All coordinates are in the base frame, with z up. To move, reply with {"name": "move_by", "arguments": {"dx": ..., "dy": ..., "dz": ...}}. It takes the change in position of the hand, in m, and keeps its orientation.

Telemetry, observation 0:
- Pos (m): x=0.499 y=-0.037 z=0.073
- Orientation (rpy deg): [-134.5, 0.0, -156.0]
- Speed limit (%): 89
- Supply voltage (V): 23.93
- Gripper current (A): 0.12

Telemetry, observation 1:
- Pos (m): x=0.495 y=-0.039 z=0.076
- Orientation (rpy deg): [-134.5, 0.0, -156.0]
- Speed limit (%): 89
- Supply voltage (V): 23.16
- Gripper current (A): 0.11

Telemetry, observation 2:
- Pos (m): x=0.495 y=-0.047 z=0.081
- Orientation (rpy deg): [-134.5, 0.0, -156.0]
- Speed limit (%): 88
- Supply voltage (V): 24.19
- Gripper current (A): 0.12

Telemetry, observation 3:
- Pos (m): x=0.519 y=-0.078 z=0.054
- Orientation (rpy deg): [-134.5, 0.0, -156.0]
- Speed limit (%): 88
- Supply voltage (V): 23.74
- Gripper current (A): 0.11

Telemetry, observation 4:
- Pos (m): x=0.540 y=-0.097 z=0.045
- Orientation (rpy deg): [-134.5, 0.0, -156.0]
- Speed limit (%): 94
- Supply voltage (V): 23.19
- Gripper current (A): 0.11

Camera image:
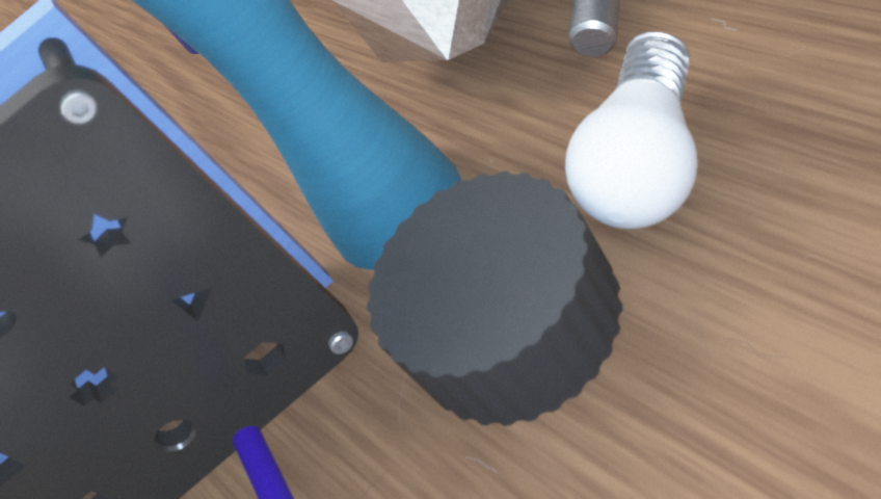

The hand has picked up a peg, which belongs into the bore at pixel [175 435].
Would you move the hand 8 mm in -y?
{"name": "move_by", "arguments": {"dx": 0.000, "dy": -0.008, "dz": 0.000}}
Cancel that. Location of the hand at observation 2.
x=0.495 y=-0.047 z=0.081
